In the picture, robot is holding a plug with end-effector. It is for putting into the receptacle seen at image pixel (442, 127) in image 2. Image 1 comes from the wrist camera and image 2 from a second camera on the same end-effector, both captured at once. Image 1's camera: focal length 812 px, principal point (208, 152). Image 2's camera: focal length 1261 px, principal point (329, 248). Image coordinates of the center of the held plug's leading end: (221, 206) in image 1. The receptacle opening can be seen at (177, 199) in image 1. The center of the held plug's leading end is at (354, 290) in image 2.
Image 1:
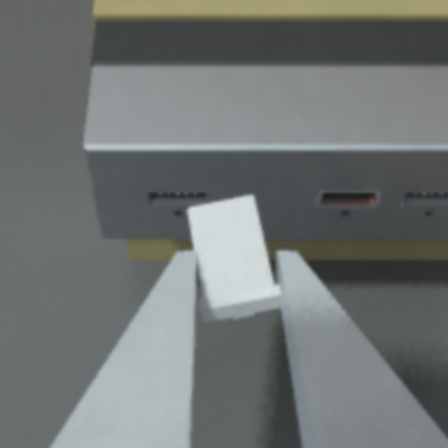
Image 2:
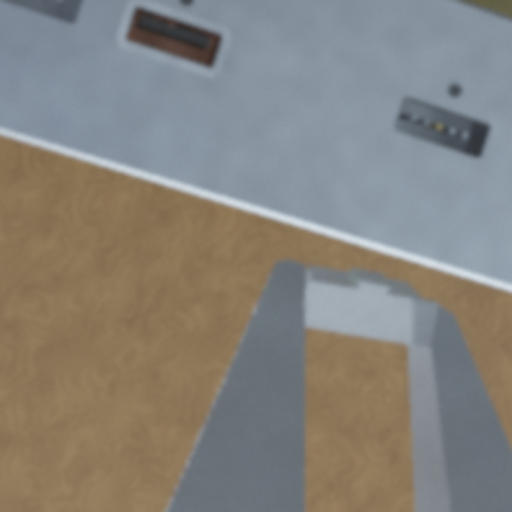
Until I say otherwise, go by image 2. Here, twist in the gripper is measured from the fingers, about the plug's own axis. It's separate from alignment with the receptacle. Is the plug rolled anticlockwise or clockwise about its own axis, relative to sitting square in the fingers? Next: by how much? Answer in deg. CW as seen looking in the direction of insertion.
8° anticlockwise
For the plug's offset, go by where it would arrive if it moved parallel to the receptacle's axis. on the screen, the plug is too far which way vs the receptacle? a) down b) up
a
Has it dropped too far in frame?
Yes
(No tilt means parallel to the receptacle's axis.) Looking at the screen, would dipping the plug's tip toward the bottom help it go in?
No
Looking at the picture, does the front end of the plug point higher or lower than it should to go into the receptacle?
lower
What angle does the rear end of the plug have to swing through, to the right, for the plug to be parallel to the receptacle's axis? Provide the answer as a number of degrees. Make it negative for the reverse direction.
+8
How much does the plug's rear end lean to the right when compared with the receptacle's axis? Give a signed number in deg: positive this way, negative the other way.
-8
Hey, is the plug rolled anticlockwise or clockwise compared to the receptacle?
anticlockwise
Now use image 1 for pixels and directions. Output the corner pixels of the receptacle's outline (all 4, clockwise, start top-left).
(147, 192), (207, 192), (207, 205), (148, 205)
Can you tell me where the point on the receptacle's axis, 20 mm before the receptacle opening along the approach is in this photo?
(175, 274)
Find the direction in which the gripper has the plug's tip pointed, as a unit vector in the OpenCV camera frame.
[-0.15, -0.78, 0.61]
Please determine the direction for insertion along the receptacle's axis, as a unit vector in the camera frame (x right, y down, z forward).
[0.00, -0.78, 0.62]
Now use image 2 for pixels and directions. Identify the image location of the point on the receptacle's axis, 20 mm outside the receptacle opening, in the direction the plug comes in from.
(487, 133)
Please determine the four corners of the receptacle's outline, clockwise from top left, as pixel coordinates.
(403, 94), (492, 124), (480, 159), (392, 130)
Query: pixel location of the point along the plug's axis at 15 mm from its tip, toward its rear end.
(364, 305)
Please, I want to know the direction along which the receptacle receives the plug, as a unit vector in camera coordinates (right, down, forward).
[-0.19, -0.13, 0.97]
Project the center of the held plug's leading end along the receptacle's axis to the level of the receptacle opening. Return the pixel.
(326, 268)
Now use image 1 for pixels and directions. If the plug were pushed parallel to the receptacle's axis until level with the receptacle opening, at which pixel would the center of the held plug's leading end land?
(220, 133)
